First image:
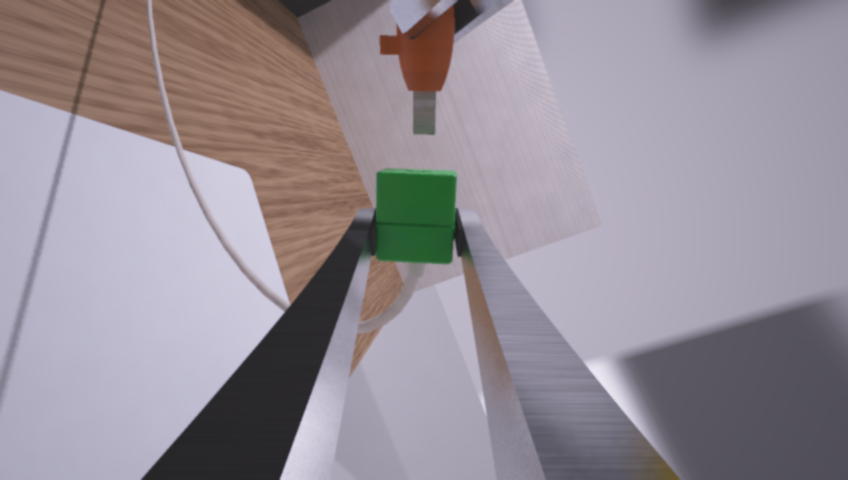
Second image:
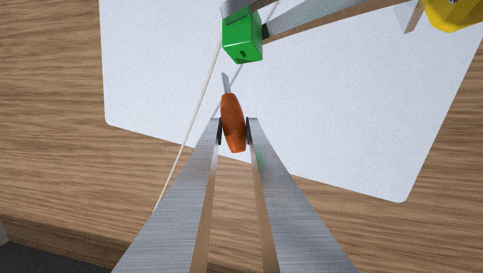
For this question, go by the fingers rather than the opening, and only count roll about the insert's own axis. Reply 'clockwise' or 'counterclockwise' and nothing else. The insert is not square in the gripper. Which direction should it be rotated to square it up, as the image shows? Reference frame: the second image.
clockwise
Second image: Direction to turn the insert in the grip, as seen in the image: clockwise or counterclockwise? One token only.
clockwise
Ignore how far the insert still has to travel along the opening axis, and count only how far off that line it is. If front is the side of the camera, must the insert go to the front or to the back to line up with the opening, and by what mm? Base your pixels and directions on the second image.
To the front, 3.2 mm.
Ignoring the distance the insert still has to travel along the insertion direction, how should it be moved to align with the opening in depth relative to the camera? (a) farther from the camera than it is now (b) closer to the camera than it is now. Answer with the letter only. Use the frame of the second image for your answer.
b
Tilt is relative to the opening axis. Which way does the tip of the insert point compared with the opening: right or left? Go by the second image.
Left
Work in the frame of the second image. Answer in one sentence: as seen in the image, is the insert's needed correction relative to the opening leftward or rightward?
Its needed correction is rightward.
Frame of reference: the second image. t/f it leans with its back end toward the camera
true
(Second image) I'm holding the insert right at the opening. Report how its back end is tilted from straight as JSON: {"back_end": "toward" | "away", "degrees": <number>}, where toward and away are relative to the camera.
{"back_end": "toward", "degrees": 3}
